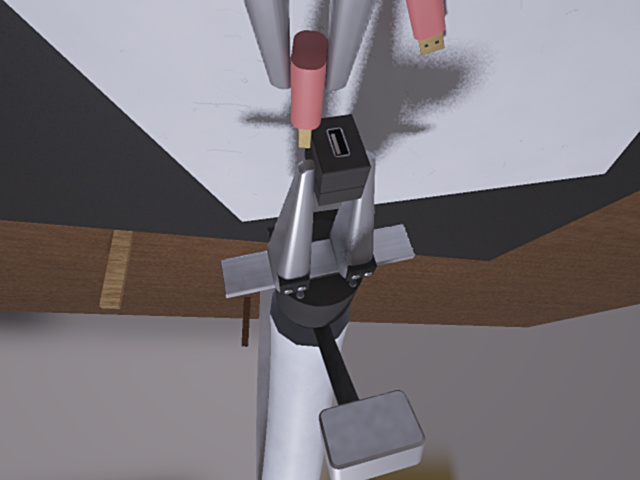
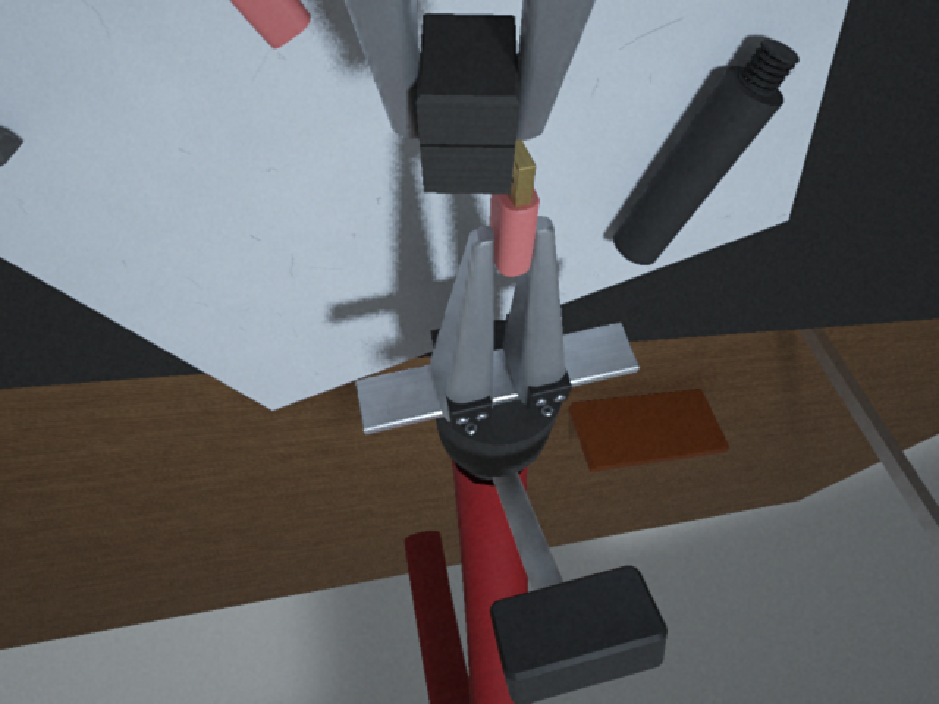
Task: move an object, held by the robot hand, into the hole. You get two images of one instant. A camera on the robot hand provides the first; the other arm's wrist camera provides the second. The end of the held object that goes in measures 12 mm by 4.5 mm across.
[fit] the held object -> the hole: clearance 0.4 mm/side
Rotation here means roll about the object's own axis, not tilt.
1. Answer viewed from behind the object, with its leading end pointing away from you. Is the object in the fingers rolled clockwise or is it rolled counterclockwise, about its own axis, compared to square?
Clockwise
